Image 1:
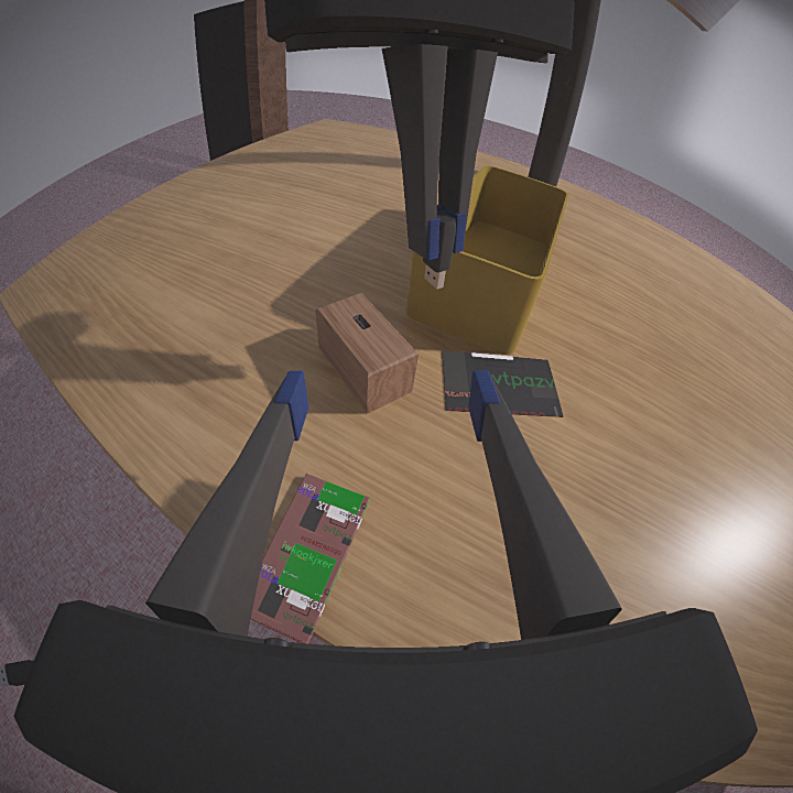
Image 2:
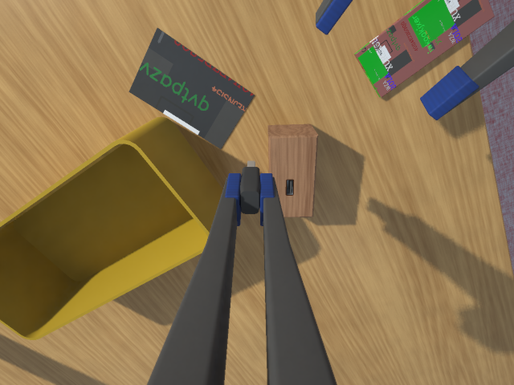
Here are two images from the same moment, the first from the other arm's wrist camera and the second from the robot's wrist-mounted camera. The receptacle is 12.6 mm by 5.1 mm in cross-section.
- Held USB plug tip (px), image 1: (433, 282)
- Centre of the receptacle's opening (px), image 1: (361, 321)
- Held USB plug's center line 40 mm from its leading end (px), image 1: (442, 219)
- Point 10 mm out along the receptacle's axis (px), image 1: (361, 310)
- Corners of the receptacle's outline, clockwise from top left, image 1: (353, 317), (360, 314), (370, 326), (363, 329)
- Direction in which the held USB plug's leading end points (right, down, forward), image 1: [-0.05, 0.60, 0.80]
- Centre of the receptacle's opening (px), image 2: (289, 187)
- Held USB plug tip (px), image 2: (251, 170)
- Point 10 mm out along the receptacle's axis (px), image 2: (290, 193)
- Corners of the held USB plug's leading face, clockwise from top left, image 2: (247, 160), (255, 160), (255, 179), (247, 179)
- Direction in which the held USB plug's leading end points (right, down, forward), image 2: [0.00, -0.44, 0.90]
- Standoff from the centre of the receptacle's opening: 42.4 mm
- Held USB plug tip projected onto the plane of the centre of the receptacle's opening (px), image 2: (253, 149)
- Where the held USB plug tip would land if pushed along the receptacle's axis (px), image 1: (424, 336)

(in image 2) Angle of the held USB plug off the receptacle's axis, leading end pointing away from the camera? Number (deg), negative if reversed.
-1

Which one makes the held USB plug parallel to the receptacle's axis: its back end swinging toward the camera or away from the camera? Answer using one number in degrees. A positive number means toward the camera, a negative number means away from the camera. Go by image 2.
1

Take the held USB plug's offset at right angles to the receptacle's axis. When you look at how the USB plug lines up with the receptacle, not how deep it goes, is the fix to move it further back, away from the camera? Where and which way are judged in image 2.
Yes

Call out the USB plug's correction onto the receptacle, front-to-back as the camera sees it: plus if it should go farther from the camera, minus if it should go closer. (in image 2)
+32.8 mm

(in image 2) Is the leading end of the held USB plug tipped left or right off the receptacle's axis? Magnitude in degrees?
Left, 1°
